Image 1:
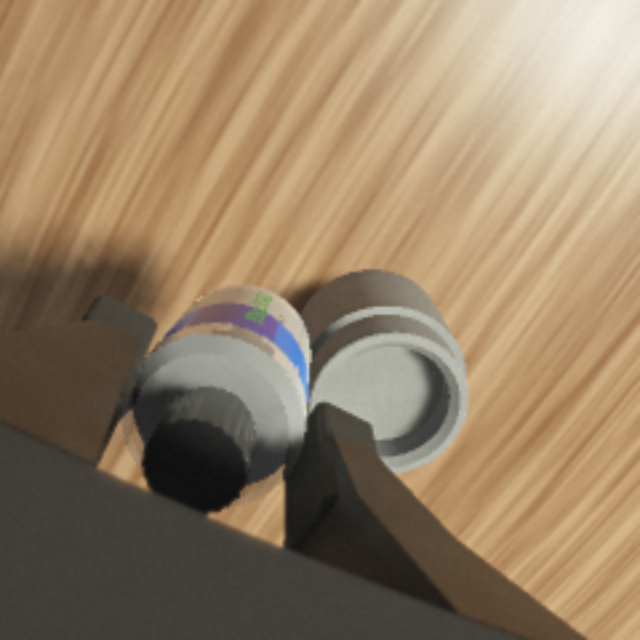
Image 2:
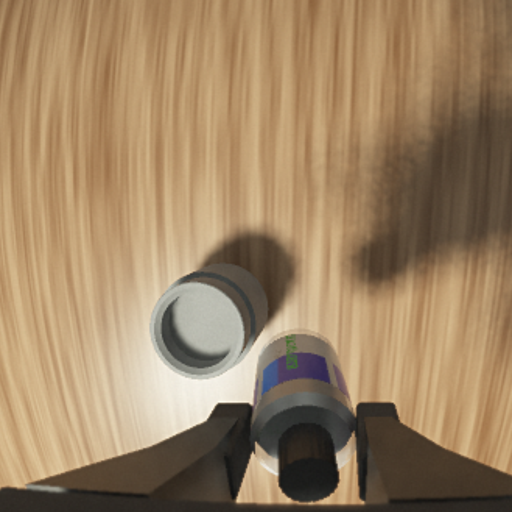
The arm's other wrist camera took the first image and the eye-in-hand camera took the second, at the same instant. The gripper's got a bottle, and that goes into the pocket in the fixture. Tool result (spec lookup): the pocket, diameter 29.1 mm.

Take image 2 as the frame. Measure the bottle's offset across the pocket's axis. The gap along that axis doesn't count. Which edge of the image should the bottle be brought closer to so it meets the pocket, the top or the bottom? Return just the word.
top
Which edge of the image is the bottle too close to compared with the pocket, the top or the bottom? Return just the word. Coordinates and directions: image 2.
bottom
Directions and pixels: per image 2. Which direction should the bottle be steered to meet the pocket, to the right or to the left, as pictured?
It should be steered to the left.
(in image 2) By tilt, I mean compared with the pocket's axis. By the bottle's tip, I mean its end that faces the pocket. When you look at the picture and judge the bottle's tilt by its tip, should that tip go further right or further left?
The tip should go further right.
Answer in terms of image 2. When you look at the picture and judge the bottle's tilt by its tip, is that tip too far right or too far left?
The tip is too far left.
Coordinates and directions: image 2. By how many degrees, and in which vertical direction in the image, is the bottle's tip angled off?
6° up
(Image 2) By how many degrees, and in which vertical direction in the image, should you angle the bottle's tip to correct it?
6° down
